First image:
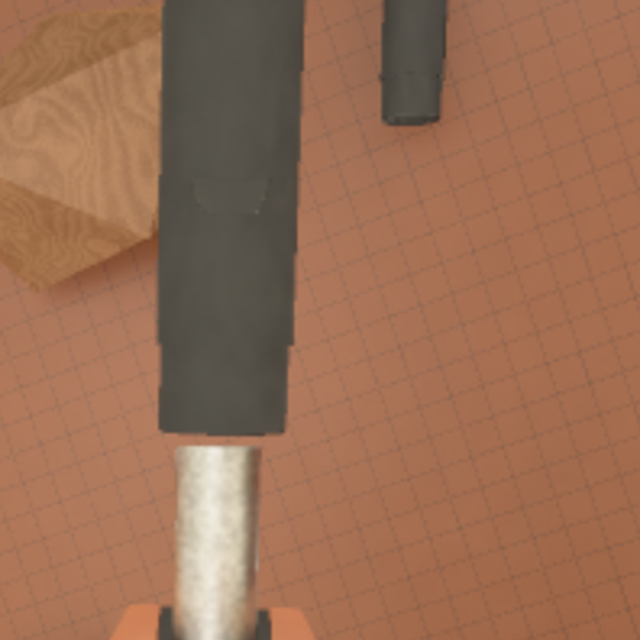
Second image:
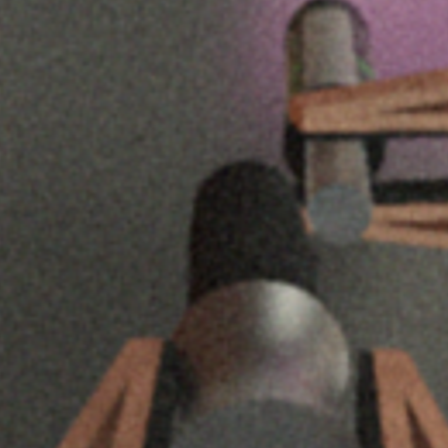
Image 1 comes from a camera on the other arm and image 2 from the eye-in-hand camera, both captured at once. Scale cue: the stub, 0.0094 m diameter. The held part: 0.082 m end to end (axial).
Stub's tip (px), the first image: (219, 446)
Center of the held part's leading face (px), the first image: (222, 431)
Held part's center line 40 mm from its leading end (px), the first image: (231, 87)
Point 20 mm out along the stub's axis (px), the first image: (223, 264)
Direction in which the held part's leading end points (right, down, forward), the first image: [-0.01, 0.99, 0.17]
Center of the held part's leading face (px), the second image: (246, 209)
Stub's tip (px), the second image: (339, 213)
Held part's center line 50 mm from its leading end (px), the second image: (255, 355)
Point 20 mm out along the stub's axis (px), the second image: (343, 264)
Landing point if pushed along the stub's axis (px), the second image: (246, 205)
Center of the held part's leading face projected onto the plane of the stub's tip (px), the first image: (221, 444)
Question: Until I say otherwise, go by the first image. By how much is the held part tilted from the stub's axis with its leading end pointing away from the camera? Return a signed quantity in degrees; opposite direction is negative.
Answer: 3
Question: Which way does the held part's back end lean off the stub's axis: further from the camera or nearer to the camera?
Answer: Nearer
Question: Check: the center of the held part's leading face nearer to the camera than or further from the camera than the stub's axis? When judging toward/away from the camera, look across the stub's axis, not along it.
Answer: Further
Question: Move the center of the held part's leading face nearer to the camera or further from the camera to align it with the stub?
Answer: Nearer
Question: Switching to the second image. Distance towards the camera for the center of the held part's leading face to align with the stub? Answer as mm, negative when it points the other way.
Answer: -1.2
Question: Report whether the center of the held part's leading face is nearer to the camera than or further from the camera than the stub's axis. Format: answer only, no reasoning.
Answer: Nearer
